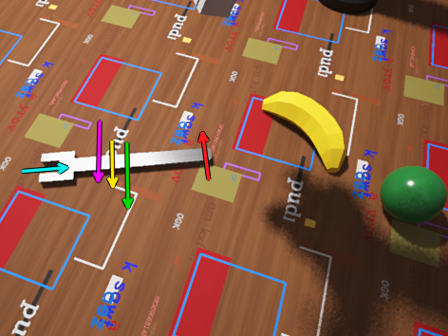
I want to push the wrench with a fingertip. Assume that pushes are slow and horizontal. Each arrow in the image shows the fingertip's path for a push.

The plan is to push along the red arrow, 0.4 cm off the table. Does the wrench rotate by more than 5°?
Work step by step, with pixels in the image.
The push goes from (208, 178) to (202, 133).
In the image, it goes mostly up.
The center of mass is at (119, 163).
The push's line passes right of the center of mass.
Pushing up, right of the center of mass, turns it counterclockwise.
Answer: Yes.
